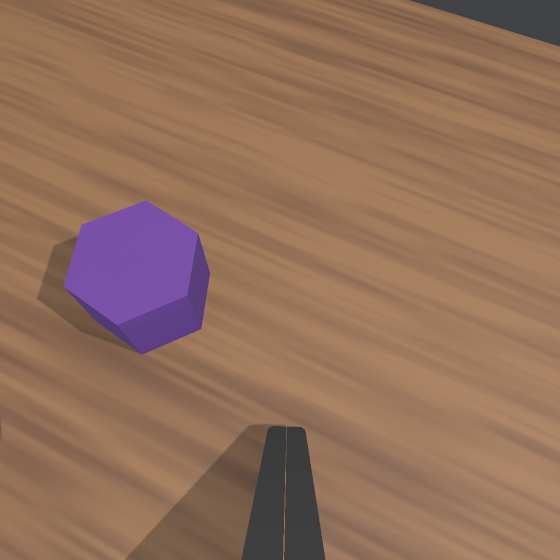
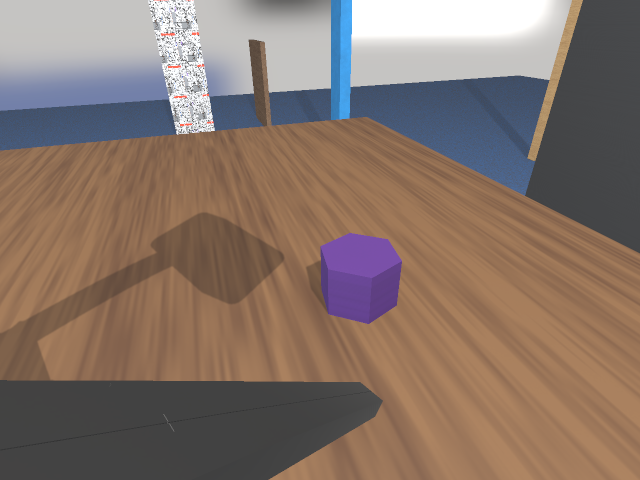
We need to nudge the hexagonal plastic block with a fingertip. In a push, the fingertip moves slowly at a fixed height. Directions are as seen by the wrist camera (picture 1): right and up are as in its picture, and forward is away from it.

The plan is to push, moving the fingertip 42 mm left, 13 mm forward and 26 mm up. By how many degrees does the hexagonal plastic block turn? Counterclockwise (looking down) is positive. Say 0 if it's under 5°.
-18
